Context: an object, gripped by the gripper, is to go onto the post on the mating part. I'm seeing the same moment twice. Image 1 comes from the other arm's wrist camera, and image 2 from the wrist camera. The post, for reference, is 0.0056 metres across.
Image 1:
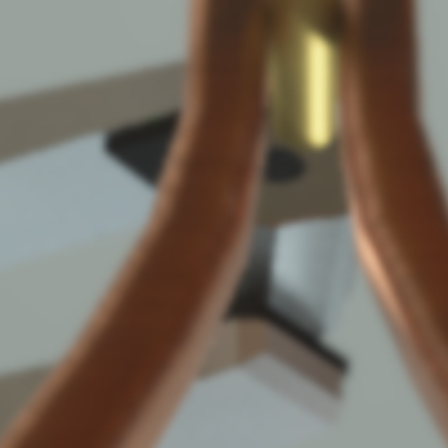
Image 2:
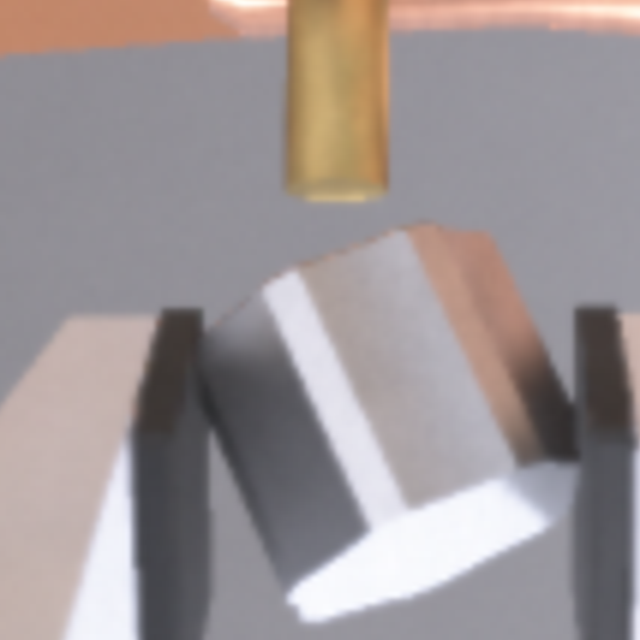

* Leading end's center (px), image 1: (274,163)
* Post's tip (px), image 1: (304,121)
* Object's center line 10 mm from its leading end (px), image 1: (263,249)
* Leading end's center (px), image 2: (336,303)
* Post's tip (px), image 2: (336,190)
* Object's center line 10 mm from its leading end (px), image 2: (411,467)
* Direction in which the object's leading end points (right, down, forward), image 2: [-0.41, -0.86, 0.29]
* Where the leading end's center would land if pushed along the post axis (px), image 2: (336,179)
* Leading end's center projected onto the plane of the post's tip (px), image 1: (273,123)

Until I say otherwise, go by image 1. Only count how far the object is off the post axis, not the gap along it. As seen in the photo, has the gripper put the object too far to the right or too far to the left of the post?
It has put it too far to the left.

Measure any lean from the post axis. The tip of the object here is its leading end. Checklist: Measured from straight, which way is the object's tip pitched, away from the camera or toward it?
The tip is pitched 24° away from the camera.

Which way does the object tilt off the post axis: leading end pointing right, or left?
Right

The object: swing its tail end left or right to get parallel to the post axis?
Right

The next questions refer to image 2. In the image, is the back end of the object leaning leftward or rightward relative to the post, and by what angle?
Rightward, 24°

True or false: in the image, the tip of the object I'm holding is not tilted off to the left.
False

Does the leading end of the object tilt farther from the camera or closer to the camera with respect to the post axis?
Farther

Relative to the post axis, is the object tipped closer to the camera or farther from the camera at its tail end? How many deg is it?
Closer, 8°
